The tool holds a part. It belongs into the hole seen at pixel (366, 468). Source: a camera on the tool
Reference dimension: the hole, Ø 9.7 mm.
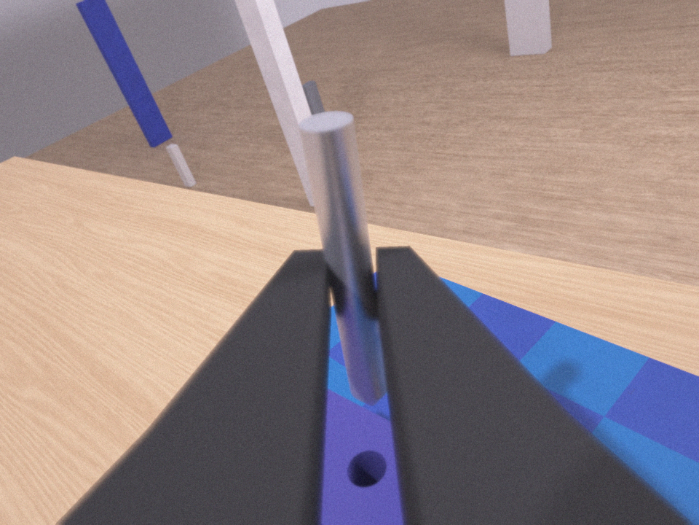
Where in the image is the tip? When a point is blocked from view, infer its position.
[371, 402]
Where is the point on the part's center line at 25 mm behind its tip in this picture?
[359, 323]
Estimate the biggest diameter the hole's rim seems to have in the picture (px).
41
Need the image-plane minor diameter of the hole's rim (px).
35
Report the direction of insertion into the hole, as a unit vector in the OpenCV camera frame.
[0.27, 0.79, 0.54]
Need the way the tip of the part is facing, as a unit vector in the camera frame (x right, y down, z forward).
[0.13, 0.82, 0.56]
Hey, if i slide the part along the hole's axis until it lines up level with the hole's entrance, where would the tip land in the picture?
[383, 431]
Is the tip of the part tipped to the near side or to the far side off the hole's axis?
far side
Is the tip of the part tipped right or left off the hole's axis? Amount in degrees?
8° left
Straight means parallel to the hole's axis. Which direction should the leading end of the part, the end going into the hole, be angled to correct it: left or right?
right
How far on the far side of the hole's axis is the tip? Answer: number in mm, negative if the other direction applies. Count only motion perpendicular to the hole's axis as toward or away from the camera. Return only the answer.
7.8
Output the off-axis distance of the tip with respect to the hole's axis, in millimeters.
10.6
